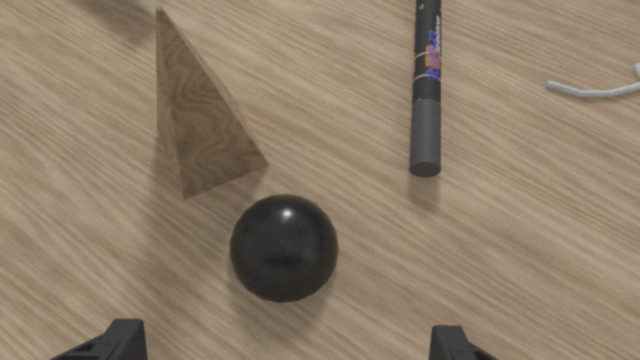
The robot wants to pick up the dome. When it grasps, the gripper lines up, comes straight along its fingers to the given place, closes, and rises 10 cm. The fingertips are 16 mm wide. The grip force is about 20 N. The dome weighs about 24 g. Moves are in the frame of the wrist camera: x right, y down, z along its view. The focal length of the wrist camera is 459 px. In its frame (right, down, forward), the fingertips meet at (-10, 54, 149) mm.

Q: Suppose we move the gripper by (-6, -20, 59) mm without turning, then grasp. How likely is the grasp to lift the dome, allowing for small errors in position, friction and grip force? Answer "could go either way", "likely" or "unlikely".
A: could go either way

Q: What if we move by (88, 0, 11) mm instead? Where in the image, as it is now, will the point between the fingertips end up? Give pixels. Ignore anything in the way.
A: (542, 334)

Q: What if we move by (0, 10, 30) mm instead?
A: (293, 343)

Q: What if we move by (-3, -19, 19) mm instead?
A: (282, 275)

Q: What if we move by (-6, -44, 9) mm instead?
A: (272, 209)
